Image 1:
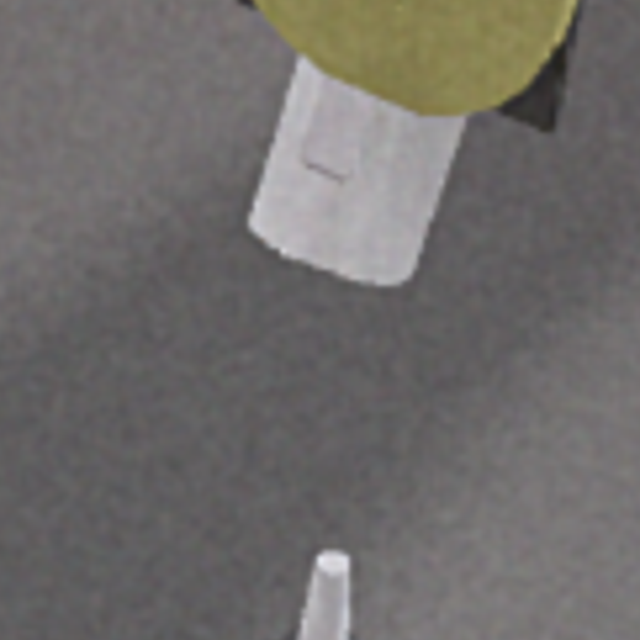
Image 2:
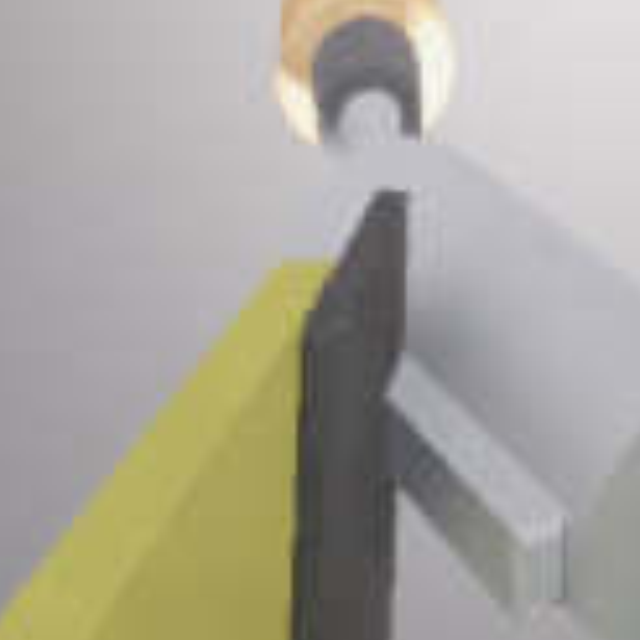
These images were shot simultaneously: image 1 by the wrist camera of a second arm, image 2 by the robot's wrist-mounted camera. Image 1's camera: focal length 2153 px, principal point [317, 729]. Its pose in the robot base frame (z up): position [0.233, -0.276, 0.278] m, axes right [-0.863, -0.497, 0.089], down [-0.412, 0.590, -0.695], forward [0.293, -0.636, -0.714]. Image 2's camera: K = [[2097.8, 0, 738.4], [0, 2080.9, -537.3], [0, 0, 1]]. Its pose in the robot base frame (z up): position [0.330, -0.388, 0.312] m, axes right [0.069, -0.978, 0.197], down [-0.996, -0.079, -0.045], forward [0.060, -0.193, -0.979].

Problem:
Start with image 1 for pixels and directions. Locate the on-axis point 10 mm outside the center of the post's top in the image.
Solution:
[345, 465]
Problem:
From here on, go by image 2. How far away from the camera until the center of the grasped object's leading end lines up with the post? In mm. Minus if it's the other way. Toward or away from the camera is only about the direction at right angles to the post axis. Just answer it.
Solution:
3
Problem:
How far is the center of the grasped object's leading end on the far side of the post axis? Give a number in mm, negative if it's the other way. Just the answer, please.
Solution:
-3
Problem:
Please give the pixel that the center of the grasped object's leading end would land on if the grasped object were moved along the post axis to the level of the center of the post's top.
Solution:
[378, 113]
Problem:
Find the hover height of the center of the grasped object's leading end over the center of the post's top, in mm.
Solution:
28 mm
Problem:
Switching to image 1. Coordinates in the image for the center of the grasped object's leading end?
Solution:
[329, 250]
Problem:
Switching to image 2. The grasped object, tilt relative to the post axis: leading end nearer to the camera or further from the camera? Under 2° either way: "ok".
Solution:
Nearer
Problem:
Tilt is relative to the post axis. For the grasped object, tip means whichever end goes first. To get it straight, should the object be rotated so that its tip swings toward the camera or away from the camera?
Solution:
Away from the camera
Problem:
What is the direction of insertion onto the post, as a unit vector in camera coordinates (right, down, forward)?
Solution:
[-0.20, 0.05, 0.98]
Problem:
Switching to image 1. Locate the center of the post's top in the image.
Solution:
[332, 562]
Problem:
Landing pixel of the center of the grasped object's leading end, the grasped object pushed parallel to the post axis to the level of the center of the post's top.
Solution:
[297, 546]
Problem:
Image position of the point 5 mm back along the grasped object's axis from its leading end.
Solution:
[351, 184]
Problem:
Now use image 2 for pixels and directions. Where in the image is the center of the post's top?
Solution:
[374, 161]
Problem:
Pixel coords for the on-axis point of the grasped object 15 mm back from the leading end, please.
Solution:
[510, 350]
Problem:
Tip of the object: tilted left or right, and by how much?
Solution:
Left by 20°
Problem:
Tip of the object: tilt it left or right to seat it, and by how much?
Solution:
Right by 20°
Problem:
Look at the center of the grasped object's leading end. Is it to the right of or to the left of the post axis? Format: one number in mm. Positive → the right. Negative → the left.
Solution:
1
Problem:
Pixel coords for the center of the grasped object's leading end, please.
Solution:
[392, 244]
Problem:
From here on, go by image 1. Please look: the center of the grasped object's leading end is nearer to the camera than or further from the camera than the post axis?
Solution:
Further
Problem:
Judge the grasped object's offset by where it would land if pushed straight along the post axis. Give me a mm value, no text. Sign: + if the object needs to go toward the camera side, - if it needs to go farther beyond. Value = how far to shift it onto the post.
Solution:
1
